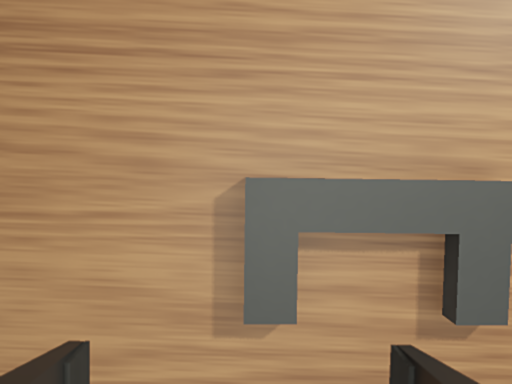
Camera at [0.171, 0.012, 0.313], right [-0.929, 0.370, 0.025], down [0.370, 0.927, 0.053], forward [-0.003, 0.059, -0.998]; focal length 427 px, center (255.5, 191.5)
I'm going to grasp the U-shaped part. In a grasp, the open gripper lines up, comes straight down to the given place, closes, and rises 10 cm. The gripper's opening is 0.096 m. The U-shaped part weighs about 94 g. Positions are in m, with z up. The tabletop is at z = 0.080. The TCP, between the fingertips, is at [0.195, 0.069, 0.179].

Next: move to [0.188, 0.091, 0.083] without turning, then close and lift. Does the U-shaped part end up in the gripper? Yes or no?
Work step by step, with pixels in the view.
Open fingertips: [181, 313] and [356, 315]
Their height above the table: 0.003 m
Way in: clear.
The fingers overlap it by 0.013 m from their tips.
Width at the pads: 0.027 m
Once gripped, the pads press on it head-on.
Weight: about 94 g
Center of mass: [374, 234], 0.072 m horizontally from the middle of where it's gripped
The pads can hold that.
Answer: Yes

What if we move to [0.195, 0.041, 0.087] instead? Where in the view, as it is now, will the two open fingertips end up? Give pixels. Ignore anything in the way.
[132, 235] and [312, 238]

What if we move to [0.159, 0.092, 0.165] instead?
[226, 362] and [492, 365]
